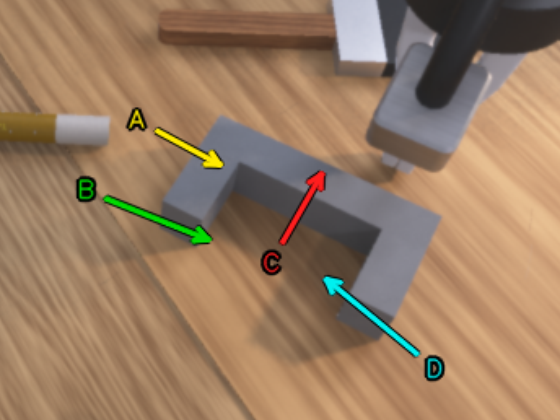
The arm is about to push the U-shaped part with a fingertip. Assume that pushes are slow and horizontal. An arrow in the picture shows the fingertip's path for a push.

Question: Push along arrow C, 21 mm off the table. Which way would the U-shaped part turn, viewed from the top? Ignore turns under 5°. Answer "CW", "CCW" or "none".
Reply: none

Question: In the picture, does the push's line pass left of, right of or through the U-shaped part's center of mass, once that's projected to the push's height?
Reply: Through it

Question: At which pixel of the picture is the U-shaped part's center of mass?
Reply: [302, 211]

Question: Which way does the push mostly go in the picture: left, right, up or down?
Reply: up

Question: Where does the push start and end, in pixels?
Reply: From [282, 242] to [321, 174]
